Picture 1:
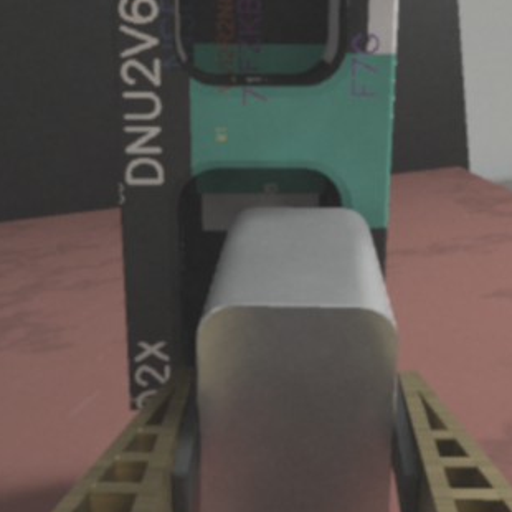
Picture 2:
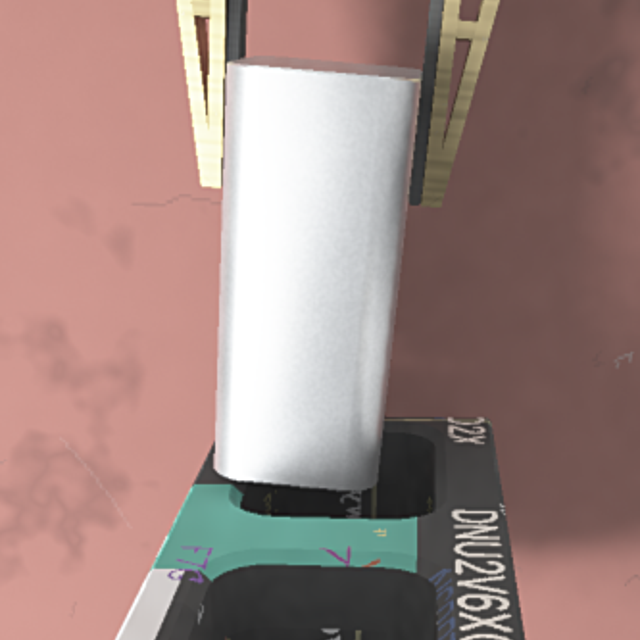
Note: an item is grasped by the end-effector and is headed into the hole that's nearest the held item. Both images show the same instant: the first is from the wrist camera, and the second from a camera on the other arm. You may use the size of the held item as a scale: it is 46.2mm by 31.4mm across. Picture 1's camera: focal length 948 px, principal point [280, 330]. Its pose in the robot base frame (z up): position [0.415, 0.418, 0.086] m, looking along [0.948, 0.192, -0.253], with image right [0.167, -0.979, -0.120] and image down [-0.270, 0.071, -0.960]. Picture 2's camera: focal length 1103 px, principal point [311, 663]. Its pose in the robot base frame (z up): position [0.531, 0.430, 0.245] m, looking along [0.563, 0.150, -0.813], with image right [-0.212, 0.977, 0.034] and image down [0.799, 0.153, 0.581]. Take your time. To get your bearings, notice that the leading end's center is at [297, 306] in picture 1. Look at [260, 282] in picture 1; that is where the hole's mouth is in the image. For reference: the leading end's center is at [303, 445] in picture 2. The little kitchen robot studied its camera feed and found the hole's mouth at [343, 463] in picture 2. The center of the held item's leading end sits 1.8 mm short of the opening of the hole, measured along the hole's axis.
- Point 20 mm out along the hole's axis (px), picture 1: [265, 310]
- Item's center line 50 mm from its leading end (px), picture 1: [296, 394]
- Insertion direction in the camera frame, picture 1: [-0.06, -0.33, 0.94]
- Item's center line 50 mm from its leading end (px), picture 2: [323, 182]
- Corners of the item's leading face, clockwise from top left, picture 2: [244, 404], [384, 418], [375, 495], [208, 477]
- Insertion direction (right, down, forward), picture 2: [0.01, 0.86, 0.51]
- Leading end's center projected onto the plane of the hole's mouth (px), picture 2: [304, 453]
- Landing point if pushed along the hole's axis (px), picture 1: [297, 304]
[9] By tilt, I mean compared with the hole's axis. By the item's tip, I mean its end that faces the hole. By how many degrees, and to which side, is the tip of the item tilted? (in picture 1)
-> 5° to the right
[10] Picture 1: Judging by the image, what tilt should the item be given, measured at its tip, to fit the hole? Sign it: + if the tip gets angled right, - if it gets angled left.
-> -5°
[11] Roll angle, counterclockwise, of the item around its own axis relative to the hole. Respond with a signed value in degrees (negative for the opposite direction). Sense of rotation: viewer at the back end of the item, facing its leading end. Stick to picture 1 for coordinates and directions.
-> 0
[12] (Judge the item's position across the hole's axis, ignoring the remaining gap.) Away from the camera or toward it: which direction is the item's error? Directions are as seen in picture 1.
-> Away from the camera.
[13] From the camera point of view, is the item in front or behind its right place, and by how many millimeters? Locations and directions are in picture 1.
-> Behind, 6.9 mm
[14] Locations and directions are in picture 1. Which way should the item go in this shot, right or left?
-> It should go left.
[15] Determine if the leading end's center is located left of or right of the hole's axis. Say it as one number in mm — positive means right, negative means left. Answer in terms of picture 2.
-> -7.9
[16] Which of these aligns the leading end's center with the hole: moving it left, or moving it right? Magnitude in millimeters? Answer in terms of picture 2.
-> Right, 7.9 mm
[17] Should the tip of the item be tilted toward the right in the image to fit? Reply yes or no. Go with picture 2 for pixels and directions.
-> yes
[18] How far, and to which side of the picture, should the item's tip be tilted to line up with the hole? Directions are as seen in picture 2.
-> 5° to the right
